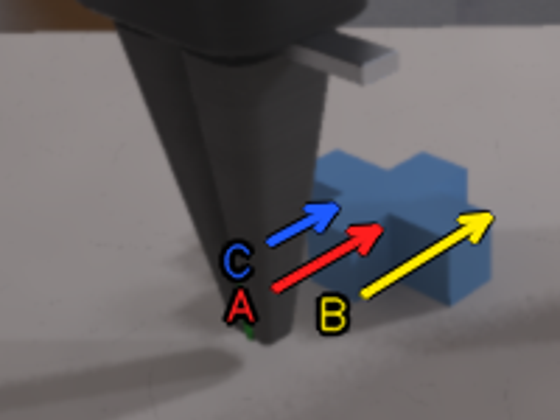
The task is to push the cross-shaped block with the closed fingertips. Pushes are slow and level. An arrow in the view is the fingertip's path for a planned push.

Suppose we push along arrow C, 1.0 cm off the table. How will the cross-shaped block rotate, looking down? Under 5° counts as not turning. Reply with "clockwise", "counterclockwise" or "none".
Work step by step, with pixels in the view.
The push goes from (271, 241) to (333, 208).
In the view, it goes mostly right.
The center of mass is at (390, 223). Projected to the push's height, it's at (391, 234).
The push's line passes above the center of mass.
Pushing right, above the center of mass, turns it clockwise.
Answer: clockwise
